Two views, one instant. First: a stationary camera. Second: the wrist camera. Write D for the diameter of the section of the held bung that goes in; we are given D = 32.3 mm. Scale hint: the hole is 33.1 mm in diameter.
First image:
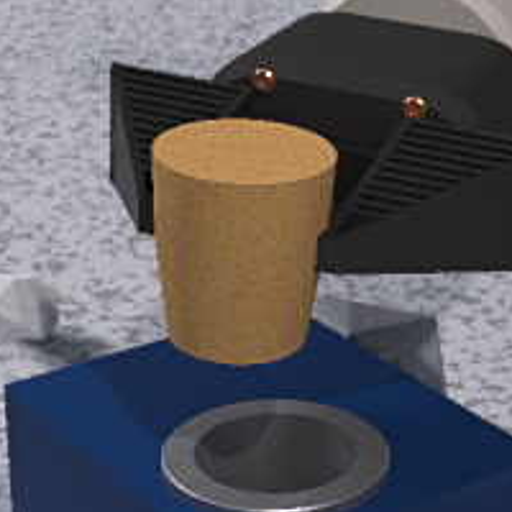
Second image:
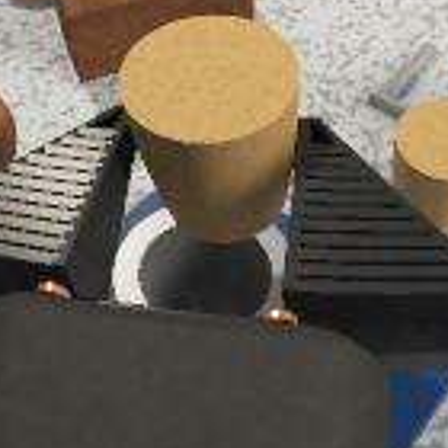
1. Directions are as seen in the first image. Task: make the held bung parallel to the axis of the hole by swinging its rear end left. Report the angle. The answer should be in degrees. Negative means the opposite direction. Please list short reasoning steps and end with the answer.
Bottom at (236, 332)
30 mm back along its center line: (243, 188)
If it were straight, that would be at (235, 187)
The difference has a component of 7.8 px right
At about 5.36 px/mm, that's 7.8 / 5.36 = 1.5 mm
Its rear end leans asin(1.5 / 30) = 3° that way, so its bottom points left
So: 3

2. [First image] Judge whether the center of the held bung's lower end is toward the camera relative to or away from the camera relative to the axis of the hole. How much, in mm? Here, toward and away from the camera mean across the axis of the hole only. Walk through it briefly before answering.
The first image: bottom at (236, 332), hole at (275, 451)
The second image: bottom at (225, 192), hole at (205, 272)
Let g be the gap along the axis, d the offset away from the first image's camera, and s the offset to the right in the first image
s ≈ -7.5 mm
In the first image it looks 23.0 mm out along the axis: 0.87 g + 0.49 d + 0.01 s = 23.0
In the second image it looks 17.5 mm out along the axis: 0.5 g - 0.86 d - 0.14 s = 17.5
Solving: g = 28.1 mm, d = -2.8 mm
So: toward, 2.8 mm
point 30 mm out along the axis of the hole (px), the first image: (275, 316)
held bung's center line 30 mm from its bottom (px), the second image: (212, 101)
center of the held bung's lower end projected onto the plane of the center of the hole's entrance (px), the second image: (230, 256)
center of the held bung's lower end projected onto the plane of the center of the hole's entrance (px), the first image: (238, 459)
